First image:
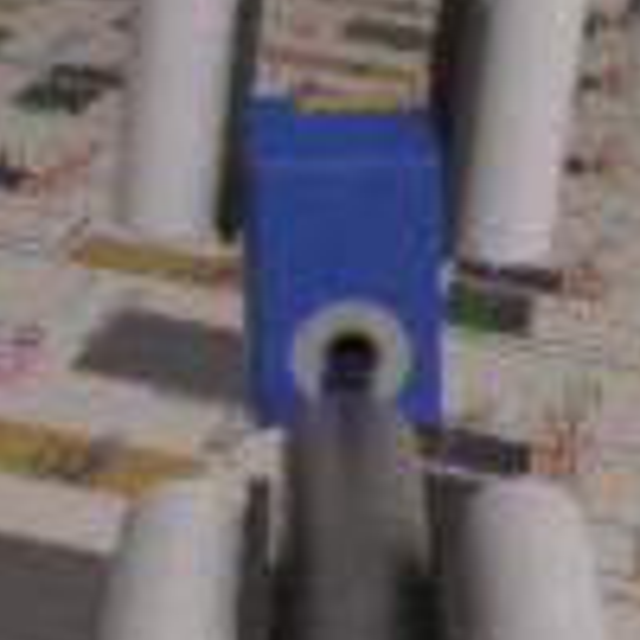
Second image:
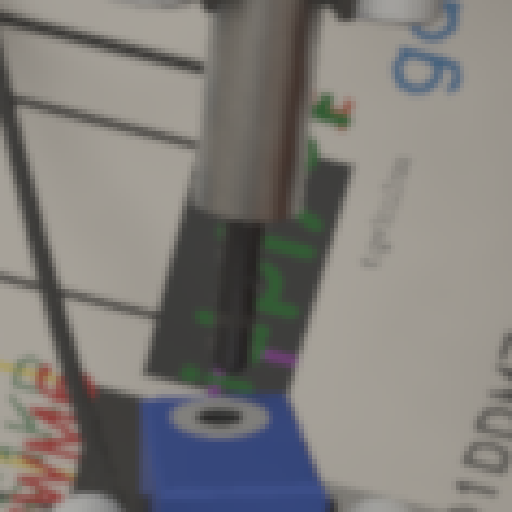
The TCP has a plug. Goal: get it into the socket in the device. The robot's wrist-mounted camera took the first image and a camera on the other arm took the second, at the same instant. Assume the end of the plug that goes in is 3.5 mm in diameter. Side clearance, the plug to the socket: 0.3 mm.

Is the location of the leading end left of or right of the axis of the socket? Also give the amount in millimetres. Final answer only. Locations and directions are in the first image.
left, 0.5 mm

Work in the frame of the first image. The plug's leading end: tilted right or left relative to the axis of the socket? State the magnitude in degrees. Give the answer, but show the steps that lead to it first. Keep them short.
Leading end at (347, 371)
30 mm back along its center line: (350, 571)
If it were straight, that would be at (395, 573)
The difference has a component of 42.6 px left
At about 17.69 px/mm, that's 42.6 / 17.69 = 2.4 mm
Its tail end leans asin(2.4 / 30) = 5° that way, so its leading end points right
So: right, 5 deg

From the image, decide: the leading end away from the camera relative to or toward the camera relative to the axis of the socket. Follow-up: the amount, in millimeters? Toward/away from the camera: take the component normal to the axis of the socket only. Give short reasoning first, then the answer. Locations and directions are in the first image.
The first image: leading end at (347, 371), socket at (350, 357)
The second image: leading end at (229, 368), socket at (219, 417)
Let g be the gap along the axis, d the offset away from the first image's camera, and s the offset to the right in the first image
s ≈ -0.5 mm
In the first image it looks 0.9 mm out along the axis: 0.39 g + 0.92 d = 0.9
In the second image it looks 4.1 mm out along the axis: 0.92 g + 0.37 d - 0.12 s = 4.1
Solving: g = 4.8 mm, d = -1.1 mm
So: toward, 1.1 mm
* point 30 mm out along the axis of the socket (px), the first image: (398, 550)
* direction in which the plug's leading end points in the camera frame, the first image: [0.05, -0.34, 0.94]
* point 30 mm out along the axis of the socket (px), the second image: (224, 62)
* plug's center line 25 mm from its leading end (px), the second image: (260, 68)
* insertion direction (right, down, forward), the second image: [0.00, 0.94, 0.35]
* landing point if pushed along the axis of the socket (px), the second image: (229, 421)
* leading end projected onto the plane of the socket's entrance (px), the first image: (340, 344)

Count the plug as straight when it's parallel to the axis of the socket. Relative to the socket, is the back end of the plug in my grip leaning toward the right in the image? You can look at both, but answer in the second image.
Yes

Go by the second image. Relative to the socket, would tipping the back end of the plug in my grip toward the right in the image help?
No

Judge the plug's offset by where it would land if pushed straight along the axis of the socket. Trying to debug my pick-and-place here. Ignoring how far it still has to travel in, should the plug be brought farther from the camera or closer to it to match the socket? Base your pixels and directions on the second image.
Farther

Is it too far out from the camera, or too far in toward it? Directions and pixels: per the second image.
Too far in toward the camera, 0.8 mm.
